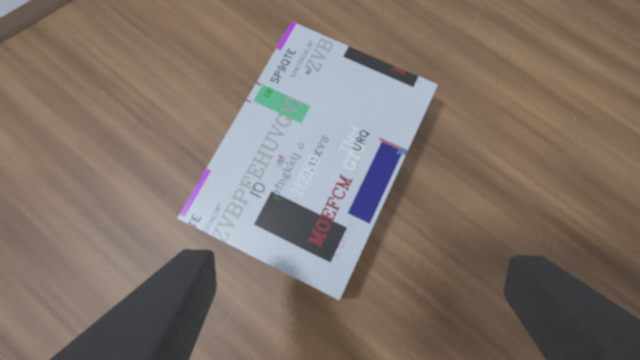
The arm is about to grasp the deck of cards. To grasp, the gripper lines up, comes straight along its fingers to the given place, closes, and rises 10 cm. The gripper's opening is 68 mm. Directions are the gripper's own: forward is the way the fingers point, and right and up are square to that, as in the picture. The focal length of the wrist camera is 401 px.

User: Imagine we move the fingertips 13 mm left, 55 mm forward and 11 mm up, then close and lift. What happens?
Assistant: A finger hits the deck of cards on the way in.

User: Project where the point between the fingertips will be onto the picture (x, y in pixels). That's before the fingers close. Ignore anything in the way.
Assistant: [310, 156]

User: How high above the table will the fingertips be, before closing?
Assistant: 11 mm

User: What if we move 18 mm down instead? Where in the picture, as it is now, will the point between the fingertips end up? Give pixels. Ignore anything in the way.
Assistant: [357, 334]
